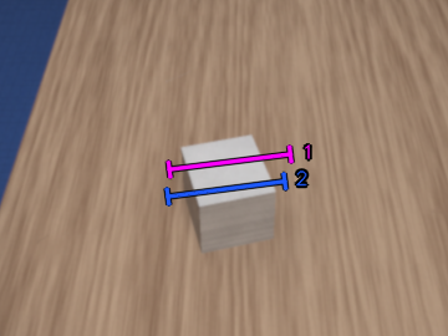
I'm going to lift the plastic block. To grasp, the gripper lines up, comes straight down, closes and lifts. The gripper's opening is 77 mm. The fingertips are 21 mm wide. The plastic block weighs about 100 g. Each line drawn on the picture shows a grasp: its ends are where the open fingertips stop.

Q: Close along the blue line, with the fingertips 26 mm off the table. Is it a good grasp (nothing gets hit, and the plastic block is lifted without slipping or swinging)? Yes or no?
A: Yes
